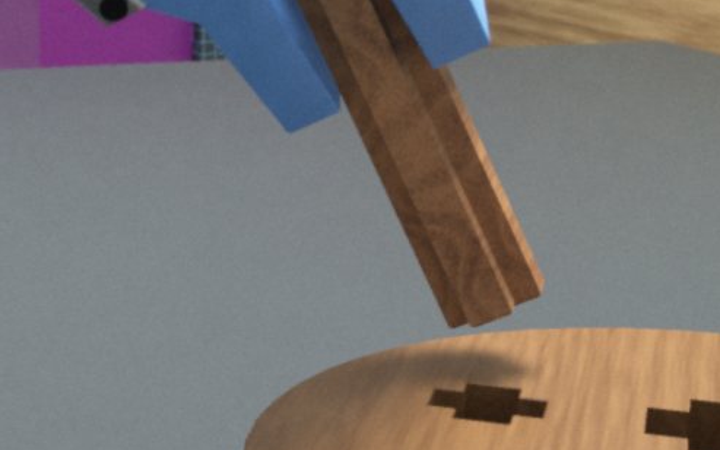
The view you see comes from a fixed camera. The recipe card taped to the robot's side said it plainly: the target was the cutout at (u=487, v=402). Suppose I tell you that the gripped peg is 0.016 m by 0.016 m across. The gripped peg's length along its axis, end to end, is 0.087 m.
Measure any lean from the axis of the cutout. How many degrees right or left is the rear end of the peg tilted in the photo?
27° left.
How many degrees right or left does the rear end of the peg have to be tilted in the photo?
27° right.
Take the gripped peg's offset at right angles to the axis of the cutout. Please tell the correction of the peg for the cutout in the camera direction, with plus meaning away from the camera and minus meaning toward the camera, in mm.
-19.7 mm
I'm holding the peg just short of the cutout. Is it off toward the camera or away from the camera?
It's off away from the camera.
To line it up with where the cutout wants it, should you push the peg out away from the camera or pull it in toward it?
Pull in
